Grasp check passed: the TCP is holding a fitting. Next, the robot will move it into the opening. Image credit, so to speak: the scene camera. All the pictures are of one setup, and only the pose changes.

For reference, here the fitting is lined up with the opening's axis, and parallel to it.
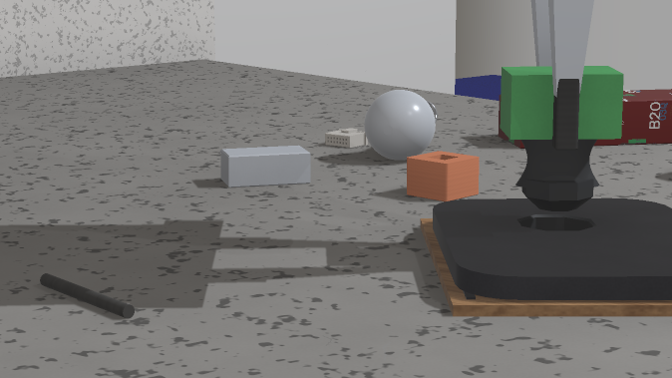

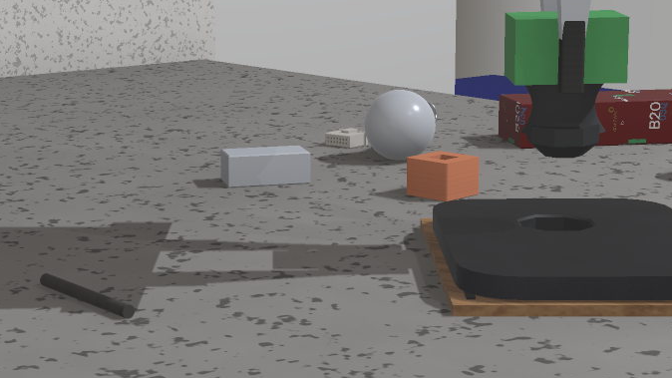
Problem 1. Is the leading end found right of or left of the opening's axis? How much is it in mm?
right, 1.4 mm
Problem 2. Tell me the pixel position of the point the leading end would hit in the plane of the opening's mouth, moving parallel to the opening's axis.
[560, 224]

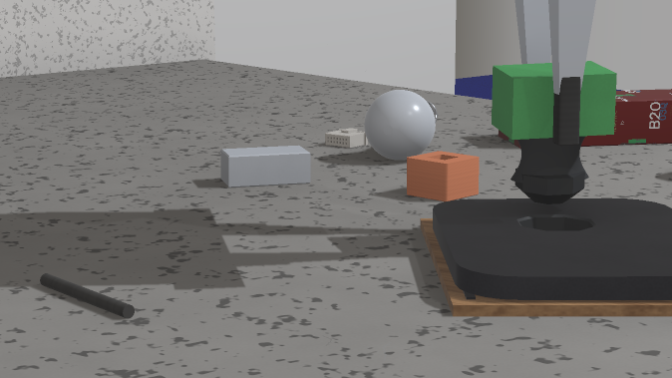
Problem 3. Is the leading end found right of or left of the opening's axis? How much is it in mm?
left, 3.0 mm
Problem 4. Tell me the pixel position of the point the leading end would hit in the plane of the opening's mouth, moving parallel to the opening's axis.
[548, 208]

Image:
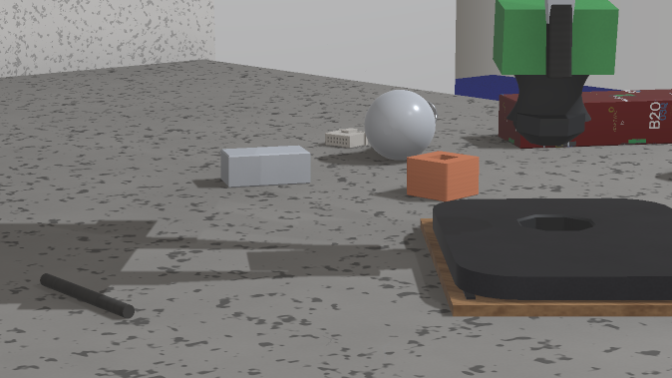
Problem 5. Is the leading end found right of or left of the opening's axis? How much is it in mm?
left, 4.0 mm
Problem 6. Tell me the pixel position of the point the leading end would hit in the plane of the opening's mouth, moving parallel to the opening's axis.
[545, 222]

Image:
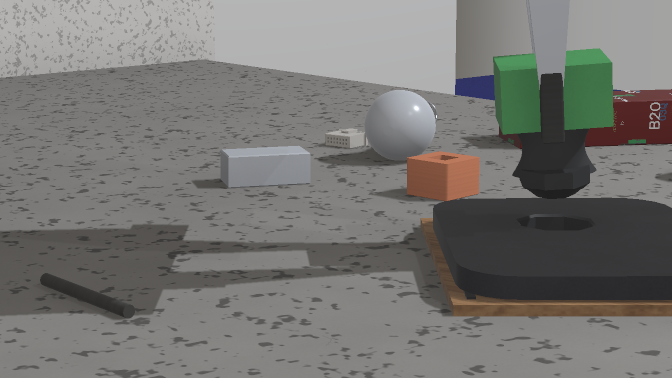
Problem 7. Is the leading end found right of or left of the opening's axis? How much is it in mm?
left, 0.7 mm
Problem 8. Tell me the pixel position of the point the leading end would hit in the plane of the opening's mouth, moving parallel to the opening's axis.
[554, 220]

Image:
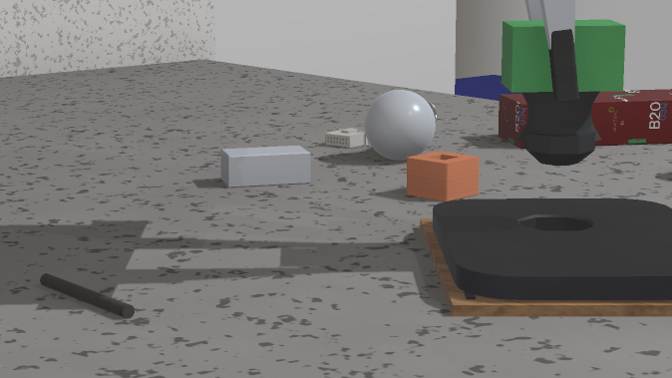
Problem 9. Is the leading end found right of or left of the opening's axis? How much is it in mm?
0.0 mm
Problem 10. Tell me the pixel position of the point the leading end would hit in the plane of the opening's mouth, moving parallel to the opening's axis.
[556, 222]

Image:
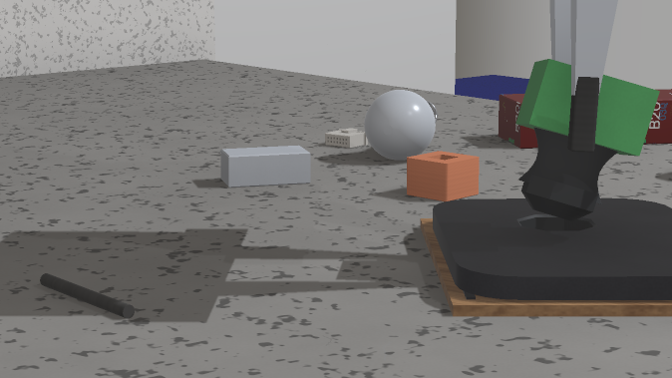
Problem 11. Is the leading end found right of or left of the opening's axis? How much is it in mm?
left, 1.5 mm
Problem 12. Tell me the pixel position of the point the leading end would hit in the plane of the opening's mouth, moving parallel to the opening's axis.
[551, 238]

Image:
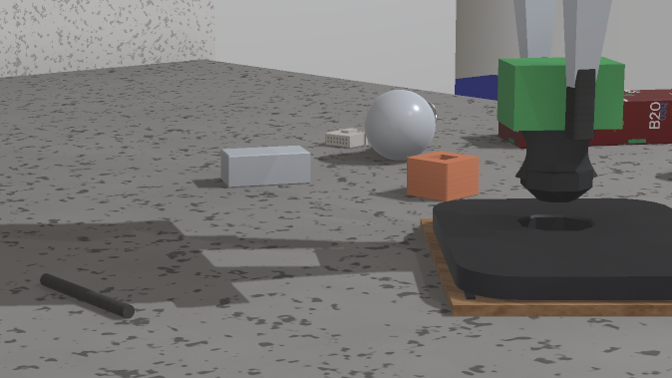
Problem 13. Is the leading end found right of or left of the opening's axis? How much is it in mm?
left, 0.5 mm
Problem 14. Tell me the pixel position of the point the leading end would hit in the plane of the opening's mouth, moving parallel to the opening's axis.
[555, 222]
